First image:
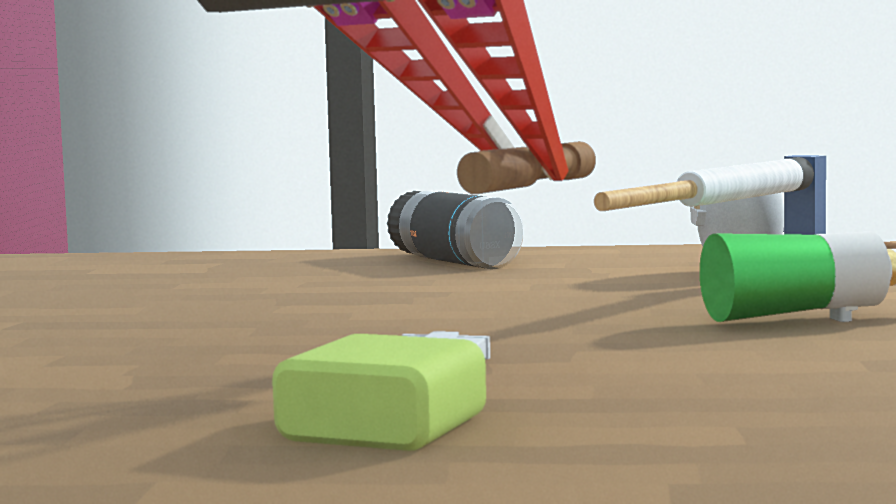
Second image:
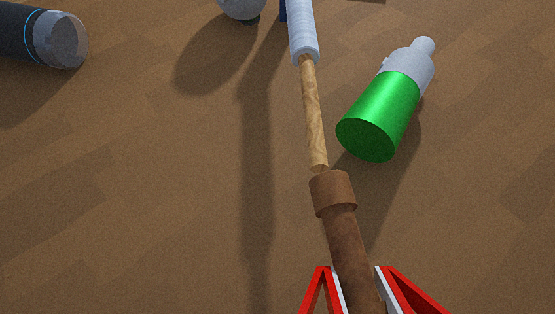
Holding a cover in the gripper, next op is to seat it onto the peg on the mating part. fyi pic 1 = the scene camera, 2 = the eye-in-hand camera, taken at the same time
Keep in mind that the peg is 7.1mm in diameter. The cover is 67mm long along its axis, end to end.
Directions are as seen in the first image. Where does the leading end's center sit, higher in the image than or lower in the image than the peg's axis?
Higher

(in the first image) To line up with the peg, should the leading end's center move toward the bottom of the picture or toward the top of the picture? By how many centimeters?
1.55 cm down

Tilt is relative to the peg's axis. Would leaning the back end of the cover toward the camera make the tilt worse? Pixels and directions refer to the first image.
Yes

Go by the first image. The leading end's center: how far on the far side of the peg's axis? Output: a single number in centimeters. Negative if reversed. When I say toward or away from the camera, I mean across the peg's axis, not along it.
-0.17

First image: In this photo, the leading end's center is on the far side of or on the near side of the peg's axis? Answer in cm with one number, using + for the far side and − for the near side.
-0.17
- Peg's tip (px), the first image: (601, 201)
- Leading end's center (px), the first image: (580, 159)
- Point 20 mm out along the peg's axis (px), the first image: (568, 206)
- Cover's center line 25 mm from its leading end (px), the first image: (543, 164)
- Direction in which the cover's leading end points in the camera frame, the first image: [0.56, -0.11, 0.82]
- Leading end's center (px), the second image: (328, 179)
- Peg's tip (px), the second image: (319, 168)
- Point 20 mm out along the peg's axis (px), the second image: (325, 219)
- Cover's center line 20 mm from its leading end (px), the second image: (344, 240)
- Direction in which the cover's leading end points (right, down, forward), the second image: [-0.16, -0.86, 0.49]
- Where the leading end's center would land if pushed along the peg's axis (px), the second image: (323, 147)
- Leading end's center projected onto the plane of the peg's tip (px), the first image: (600, 157)
